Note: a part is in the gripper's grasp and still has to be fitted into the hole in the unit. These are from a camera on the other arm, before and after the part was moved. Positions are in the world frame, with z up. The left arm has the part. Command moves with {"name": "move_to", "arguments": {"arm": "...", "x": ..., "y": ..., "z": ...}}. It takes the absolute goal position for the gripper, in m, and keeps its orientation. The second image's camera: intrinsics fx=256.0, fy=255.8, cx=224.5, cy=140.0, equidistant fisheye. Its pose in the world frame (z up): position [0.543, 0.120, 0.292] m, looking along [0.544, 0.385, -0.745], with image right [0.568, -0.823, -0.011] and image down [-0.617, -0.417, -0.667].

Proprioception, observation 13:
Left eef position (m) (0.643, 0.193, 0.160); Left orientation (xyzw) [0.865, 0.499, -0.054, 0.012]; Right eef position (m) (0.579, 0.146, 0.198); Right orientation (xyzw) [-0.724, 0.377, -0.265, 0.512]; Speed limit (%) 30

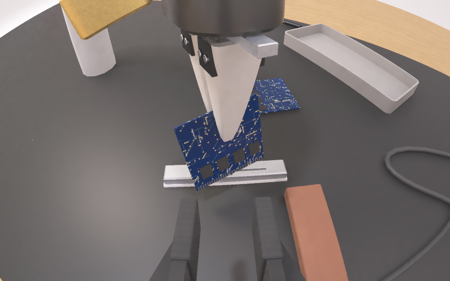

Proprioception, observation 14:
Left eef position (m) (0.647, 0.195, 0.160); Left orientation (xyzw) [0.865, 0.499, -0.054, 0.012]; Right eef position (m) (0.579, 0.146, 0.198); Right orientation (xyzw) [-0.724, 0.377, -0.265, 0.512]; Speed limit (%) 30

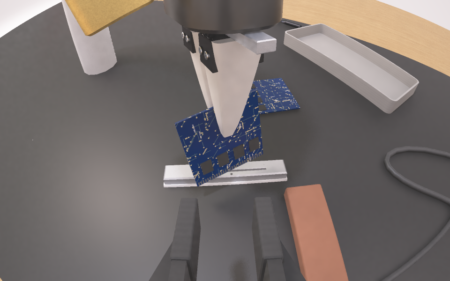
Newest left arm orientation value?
[0.865, 0.499, -0.054, 0.012]
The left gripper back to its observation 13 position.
{"name": "move_to", "arguments": {"arm": "left", "x": 0.643, "y": 0.193, "z": 0.160}}
